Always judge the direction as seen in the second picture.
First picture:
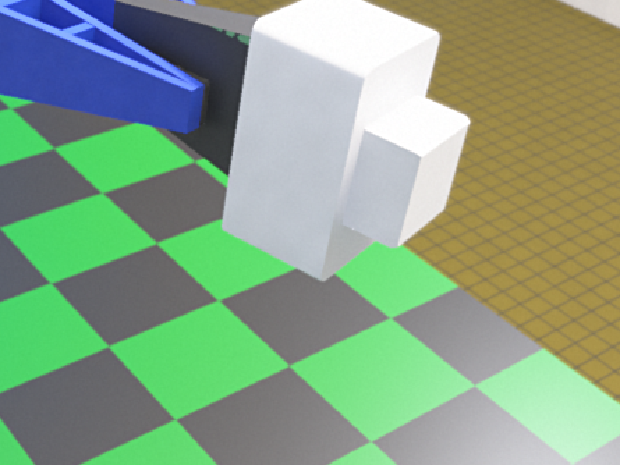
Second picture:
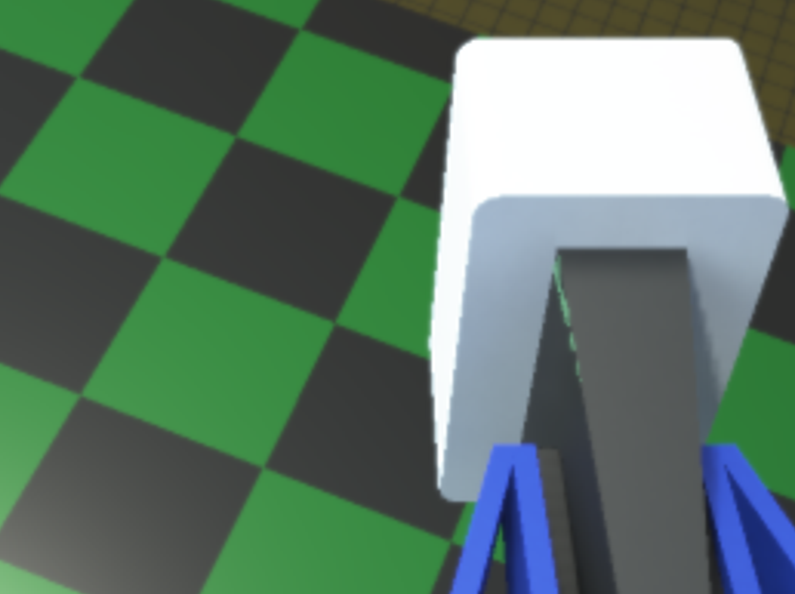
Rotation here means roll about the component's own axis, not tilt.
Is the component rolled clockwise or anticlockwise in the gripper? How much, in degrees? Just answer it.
0°
